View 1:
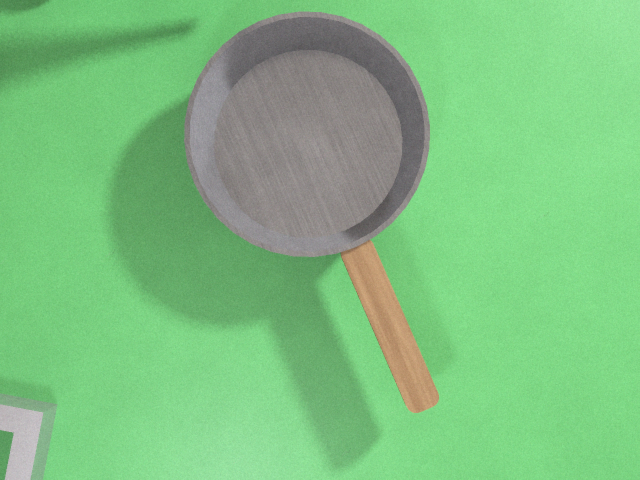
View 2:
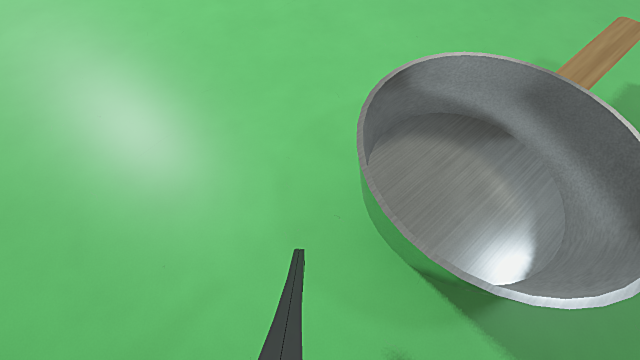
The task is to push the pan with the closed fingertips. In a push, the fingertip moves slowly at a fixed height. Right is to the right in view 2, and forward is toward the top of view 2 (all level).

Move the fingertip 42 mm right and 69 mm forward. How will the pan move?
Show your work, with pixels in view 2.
The push goes from (299, 254) to (377, 132).
In view 2, it goes mostly up.
The center of mass is at (477, 168). Projected to the push's height, it's at (504, 142).
The push's line passes left of the center of mass.
Pushing up, left of the center of mass, turns it clockwise.
Answer: It slides, and turns clockwise by about 10° (seen from above).
